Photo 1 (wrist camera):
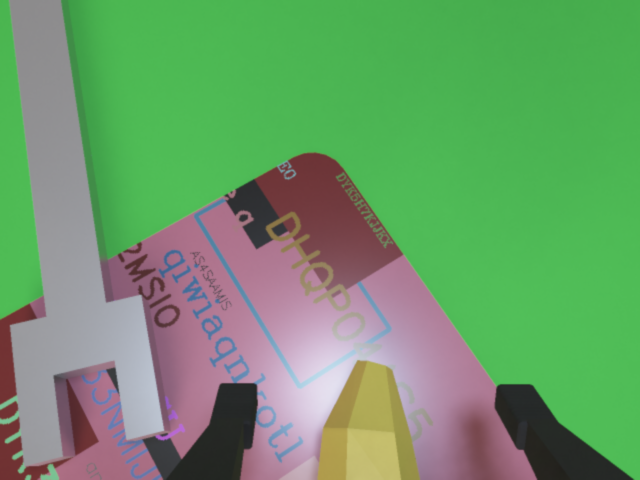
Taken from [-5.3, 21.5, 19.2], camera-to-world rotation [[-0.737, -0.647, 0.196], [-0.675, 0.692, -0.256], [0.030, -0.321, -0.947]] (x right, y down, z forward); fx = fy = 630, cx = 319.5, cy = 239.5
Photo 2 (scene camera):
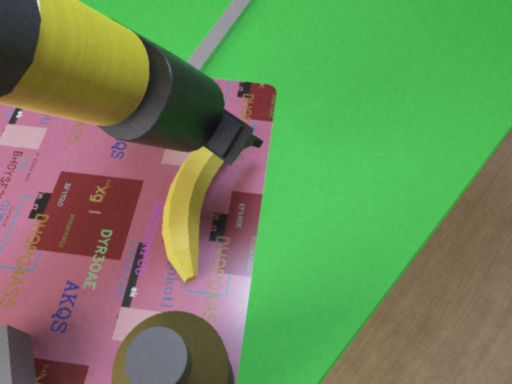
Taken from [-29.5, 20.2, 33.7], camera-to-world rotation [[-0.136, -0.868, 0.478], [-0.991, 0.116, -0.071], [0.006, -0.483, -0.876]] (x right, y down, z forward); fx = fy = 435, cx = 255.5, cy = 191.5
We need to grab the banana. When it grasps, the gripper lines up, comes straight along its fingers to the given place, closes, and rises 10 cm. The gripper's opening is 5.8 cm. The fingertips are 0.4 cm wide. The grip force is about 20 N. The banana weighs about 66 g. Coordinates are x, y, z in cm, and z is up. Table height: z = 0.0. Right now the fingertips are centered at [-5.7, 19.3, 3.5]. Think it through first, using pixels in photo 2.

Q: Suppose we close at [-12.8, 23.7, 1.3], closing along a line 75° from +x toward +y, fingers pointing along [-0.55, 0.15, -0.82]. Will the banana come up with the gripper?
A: Open fingertips: [150, 206] and [219, 214]
Their height above the table: 1.3 cm
Way in: clear.
The fingers overlap it by 1.8 cm from their tips.
Width at the pads: 3.0 cm
Once gripped, the pads press on it head-on.
Weight: about 66 g
Center of mass: [194, 191]
The pads can hold that.
Answer: Yes.
